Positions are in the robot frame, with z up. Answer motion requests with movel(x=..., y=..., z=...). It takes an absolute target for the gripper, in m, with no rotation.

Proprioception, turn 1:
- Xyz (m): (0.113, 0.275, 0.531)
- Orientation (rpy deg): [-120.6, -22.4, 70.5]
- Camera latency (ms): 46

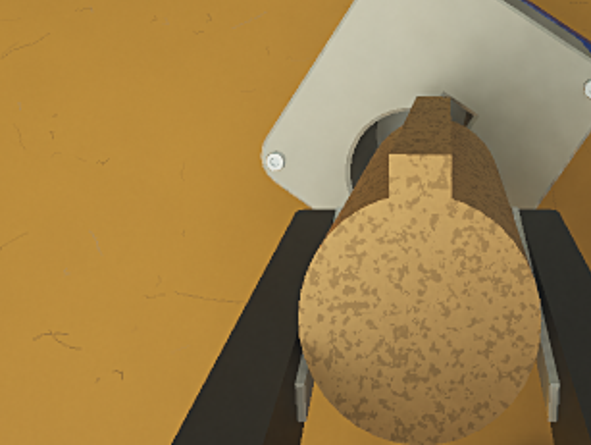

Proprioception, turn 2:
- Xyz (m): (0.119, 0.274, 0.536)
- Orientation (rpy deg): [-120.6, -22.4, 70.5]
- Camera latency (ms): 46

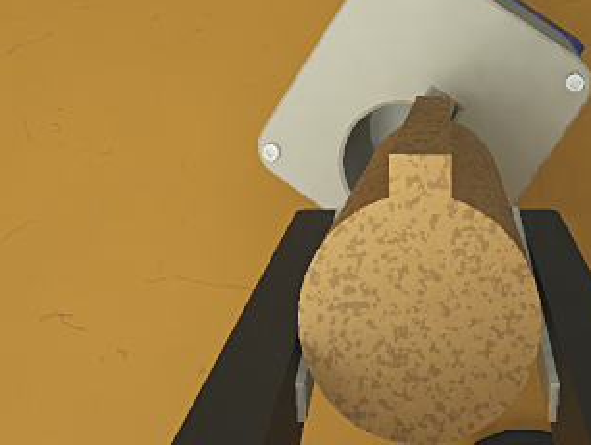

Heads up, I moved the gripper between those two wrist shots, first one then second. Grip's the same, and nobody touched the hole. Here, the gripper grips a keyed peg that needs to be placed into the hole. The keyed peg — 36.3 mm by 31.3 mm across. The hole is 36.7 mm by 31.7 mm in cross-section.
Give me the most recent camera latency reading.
46 ms
